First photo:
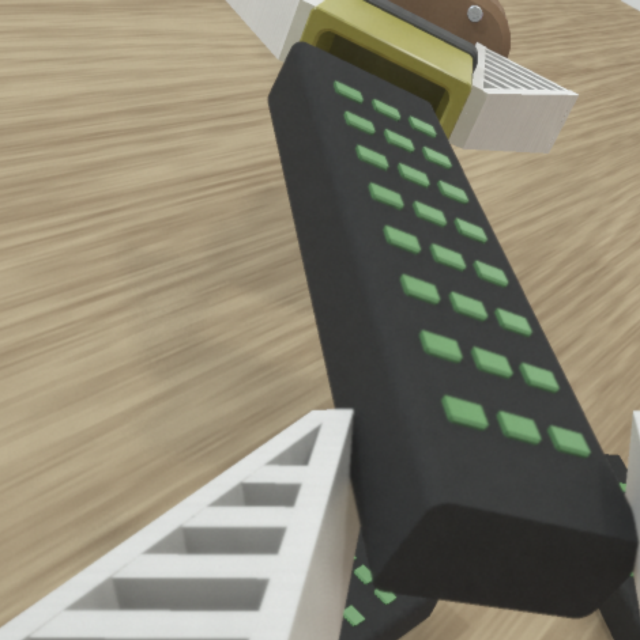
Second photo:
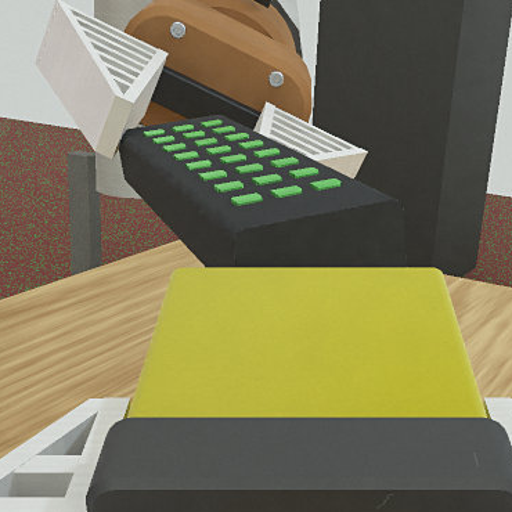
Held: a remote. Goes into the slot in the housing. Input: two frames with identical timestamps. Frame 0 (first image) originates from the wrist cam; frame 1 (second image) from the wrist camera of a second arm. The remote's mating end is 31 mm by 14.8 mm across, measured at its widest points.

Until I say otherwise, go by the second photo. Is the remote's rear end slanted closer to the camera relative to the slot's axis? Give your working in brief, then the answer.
Tip at (323, 255)
50 mm back along its center line: (241, 196)
If it were straight, that would be at (319, 166)
The difference has a component of 24.0 px farther from the camera
At about 4.47 px/mm, that's 24.0 / 4.47 = 5.4 mm
Its rear end leans asin(5.4 / 50) = 6° that way, so its tip points closer to the camera
Answer: no
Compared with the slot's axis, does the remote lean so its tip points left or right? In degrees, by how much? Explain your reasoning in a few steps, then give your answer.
Tip at (323, 255)
50 mm back along its center line: (241, 196)
If it were straight, that would be at (319, 166)
The difference has a component of 78.7 px left
At about 4.58 px/mm, that's 78.7 / 4.58 = 17.2 mm
Its rear end leans asin(17.2 / 50) = 20° that way, so its tip points right
Answer: 20 deg right
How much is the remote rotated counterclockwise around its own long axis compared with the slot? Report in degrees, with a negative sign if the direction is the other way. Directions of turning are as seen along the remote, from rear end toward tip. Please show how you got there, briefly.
Across its tip, its midline runs from (319, 213) to (327, 296)
Matched to the slot, that would run from (322, 213) to (323, 296)
So it's rolled about 5° clockwise
Answer: -5
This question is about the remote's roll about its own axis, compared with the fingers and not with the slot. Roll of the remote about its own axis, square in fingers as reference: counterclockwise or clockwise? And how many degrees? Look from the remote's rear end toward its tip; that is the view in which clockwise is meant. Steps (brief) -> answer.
Across its tip, its midline runs from (319, 213) to (327, 296)
Square in the fingers, that would run from (341, 216) to (305, 294)
So it's rolled about 33° clockwise
Answer: 33 deg clockwise
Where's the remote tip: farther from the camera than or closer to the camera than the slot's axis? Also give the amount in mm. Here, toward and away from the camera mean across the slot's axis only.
1.5 mm closer
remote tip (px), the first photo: (351, 104)
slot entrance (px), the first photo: (375, 92)
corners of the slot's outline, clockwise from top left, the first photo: (322, 27), (453, 92), (425, 154), (297, 92)
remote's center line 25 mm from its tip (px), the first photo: (374, 166)
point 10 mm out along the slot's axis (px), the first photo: (370, 101)
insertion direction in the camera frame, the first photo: [-0.01, -0.47, 0.88]
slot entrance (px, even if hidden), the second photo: (307, 337)
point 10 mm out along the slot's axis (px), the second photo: (307, 307)
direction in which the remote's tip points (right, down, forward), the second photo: [0.34, 0.39, -0.86]
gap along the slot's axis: 27.3 mm
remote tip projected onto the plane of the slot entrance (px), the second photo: (326, 328)
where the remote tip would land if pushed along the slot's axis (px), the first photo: (366, 81)
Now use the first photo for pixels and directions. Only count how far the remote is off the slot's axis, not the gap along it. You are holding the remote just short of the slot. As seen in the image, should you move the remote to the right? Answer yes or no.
Yes
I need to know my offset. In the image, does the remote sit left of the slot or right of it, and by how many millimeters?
Left of it, 1.8 mm
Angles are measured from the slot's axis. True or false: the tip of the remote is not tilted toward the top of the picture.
False
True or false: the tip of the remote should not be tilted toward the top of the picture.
True
